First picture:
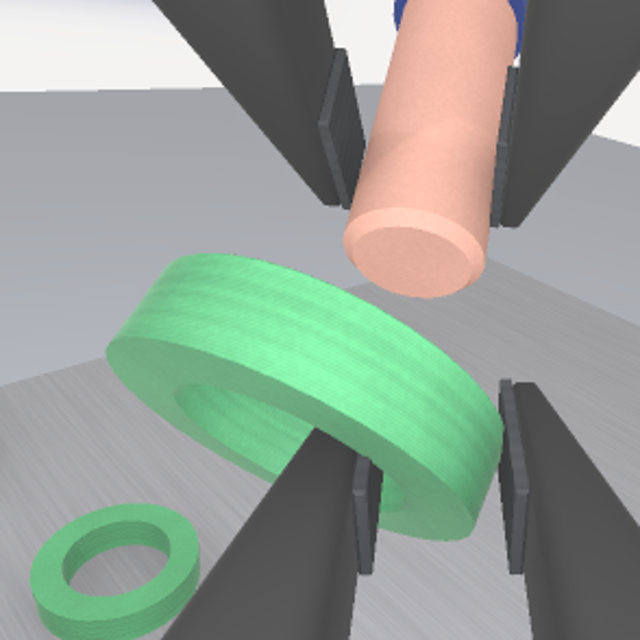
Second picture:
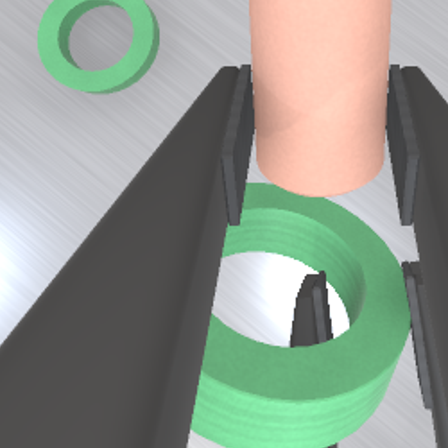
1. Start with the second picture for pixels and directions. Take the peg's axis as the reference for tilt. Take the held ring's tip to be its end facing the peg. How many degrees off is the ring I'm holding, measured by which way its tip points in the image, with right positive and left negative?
14°
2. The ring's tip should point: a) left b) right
a
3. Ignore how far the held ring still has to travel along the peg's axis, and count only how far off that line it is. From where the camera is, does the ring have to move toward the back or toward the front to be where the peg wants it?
back
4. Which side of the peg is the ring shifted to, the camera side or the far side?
The camera side, 2.1 mm.
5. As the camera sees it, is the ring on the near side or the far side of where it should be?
the near side
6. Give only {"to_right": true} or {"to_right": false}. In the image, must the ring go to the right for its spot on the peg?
{"to_right": true}
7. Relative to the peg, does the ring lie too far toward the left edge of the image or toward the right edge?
It lies too far toward the left edge.
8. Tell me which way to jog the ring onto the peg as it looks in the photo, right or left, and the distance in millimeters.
Right, 8.0 millimeters
